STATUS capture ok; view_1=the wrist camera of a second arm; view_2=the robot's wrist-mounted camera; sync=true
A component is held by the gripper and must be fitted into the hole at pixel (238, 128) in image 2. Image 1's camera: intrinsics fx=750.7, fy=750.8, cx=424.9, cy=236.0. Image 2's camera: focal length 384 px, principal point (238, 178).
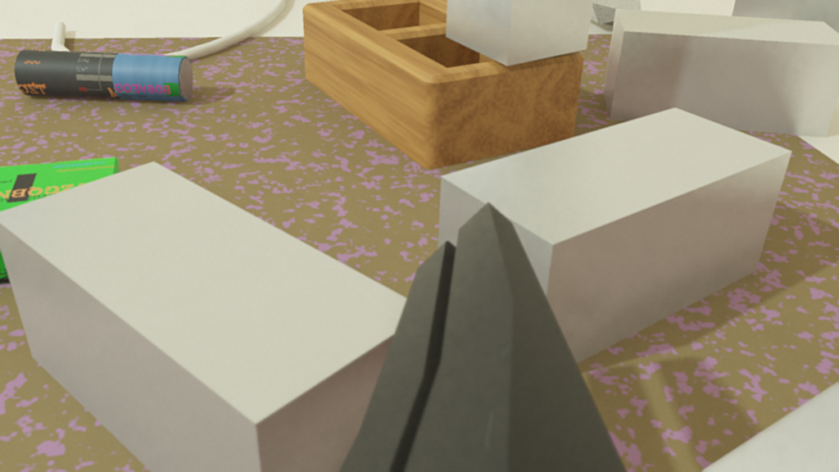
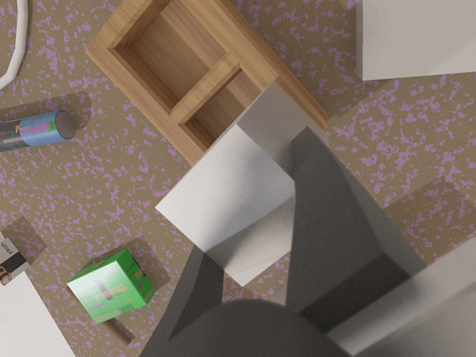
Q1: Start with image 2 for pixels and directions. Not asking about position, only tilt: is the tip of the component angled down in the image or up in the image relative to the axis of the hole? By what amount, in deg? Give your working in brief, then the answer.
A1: Tip at (273, 134)
50 mm back along its center line: (257, 170)
If it were straight, that would be at (257, 165)
The difference has a component of 4.6 px down in the image
At about 2.62 px/mm, that's 4.6 / 2.62 = 1.8 mm
Its tail end leans asin(1.8 / 50) = 2° that way, so its tip points up in the image
Final answer: 2° up
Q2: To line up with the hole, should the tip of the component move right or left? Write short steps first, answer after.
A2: Tip at (273, 134), hole at (238, 128)
Gap along the axis ≈ 2.2 mm
Pushed straight in, it lands at (274, 133)
Its miss has a component of 36.2 px right
Scale that way ≈ 2.02 px/mm
Offset = 36.2 / 2.02 = 17.9 mm
Final answer: Left
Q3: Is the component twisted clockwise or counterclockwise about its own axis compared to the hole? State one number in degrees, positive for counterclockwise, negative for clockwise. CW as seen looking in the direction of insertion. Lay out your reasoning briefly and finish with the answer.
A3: Across its tip, its midline runs from (247, 107) to (300, 160)
Matched to the hole, that would run from (248, 106) to (298, 161)
So it's rolled about 3° counterclockwise
Final answer: 3
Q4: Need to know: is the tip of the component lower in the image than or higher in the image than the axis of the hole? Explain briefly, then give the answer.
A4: Tip at (273, 134), hole at (238, 128)
Gap along the axis ≈ 2.2 mm
Pushed straight in, it lands at (274, 133)
Its miss has a component of 3.2 px down in the image
Scale that way ≈ 2.01 px/mm
Offset = 3.2 / 2.01 = 1.6 mm
Final answer: Lower
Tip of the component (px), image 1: (515, 42)
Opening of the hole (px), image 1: (466, 43)
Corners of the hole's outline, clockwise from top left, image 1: (392, 35), (482, 24), (545, 51), (449, 65)
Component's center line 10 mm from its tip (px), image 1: (517, 15)
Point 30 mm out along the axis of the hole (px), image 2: (223, 143)
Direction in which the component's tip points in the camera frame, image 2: [0.20, -0.37, 0.91]
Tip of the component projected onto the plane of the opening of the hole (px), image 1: (514, 49)
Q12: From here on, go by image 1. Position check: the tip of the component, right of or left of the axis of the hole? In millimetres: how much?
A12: 17.5 mm right
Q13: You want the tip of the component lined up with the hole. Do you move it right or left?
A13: Left
